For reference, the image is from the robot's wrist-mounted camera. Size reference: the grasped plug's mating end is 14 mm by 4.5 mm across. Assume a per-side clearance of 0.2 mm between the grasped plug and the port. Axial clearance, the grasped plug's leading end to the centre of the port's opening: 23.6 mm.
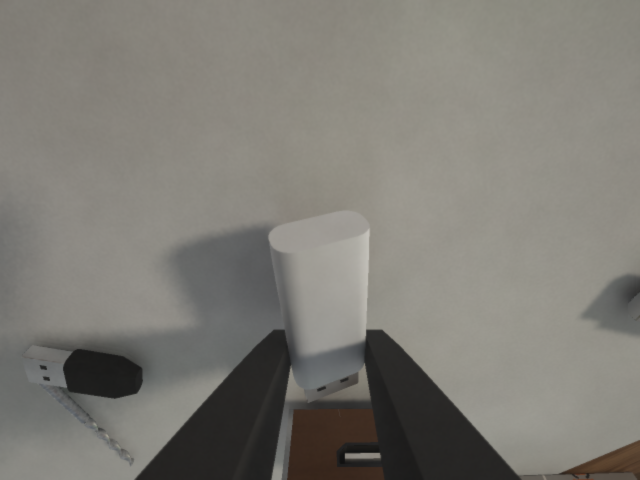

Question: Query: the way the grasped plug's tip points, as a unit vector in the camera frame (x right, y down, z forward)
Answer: [0.04, 0.81, 0.58]

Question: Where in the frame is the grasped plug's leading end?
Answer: [330, 385]

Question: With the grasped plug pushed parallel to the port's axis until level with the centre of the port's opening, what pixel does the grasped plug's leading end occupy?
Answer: [331, 435]

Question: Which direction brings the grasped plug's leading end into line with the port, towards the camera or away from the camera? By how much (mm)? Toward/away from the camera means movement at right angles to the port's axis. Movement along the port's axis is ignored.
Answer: Towards, 4.5 mm

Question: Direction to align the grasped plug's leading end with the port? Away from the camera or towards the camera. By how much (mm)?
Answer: Towards, 4.5 mm

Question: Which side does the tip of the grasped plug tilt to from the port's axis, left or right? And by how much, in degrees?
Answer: Right, 1.3°

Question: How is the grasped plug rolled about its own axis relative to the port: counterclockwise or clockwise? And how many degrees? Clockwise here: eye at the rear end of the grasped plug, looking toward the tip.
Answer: Counterclockwise, 20.8°

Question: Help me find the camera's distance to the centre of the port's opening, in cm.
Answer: 11.2 cm

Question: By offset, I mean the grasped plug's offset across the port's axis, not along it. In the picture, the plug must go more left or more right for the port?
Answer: More right

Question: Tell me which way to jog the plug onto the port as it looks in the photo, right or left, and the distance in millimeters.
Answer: Right, 10.0 millimeters

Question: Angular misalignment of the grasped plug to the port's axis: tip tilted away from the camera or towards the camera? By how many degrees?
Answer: Away, 5.0°

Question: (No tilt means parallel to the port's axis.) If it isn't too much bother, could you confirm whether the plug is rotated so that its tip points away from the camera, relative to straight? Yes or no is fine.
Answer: Yes

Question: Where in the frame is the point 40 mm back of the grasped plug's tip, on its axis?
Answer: [322, 271]

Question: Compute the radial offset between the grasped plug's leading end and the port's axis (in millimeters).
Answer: 11.0 mm
